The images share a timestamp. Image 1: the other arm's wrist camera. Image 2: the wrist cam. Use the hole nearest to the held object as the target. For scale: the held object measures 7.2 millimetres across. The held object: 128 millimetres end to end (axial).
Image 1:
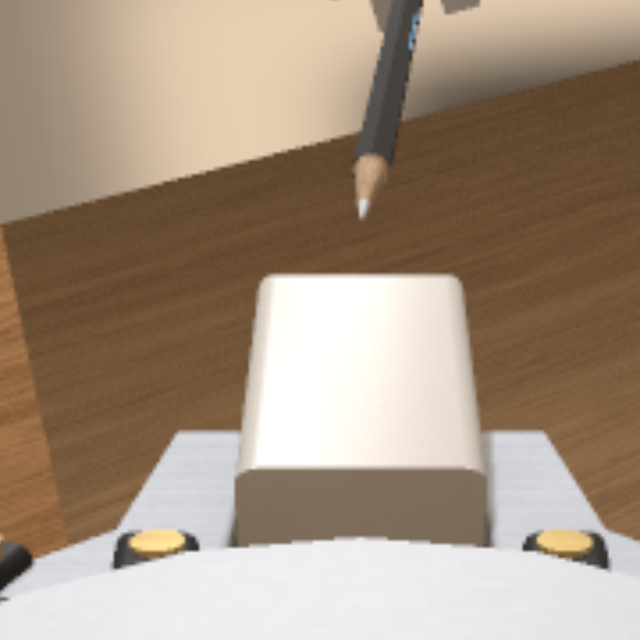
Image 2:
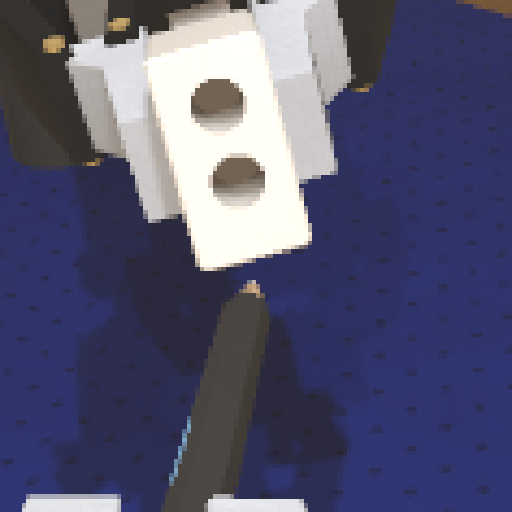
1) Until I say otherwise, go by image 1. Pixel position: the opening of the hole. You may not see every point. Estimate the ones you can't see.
(358, 463)
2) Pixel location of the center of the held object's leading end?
(361, 217)
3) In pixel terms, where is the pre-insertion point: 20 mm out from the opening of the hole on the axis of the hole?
(358, 370)
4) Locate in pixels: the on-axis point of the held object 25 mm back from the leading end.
(376, 148)
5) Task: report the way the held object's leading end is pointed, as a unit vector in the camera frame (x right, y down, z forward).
[-0.11, 0.54, -0.84]
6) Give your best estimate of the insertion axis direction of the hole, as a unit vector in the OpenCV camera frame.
[0.00, 0.51, -0.86]
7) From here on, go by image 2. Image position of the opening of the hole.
(238, 181)
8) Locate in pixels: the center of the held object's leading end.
(254, 282)
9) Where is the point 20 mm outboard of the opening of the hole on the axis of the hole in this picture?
(242, 205)
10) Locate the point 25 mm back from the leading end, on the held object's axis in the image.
(242, 329)
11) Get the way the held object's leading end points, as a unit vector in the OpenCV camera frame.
[0.12, -0.28, 0.95]
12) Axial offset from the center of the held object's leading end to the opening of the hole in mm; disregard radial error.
66.5 mm
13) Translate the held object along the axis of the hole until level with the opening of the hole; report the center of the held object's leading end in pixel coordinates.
(237, 189)
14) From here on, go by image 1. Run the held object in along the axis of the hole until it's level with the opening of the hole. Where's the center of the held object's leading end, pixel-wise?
(362, 472)
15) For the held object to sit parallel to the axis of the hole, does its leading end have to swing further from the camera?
No
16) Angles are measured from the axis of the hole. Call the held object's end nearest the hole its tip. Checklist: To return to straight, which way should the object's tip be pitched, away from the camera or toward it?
The tip should be pitched 2° toward the camera.
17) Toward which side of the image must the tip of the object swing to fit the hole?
Right
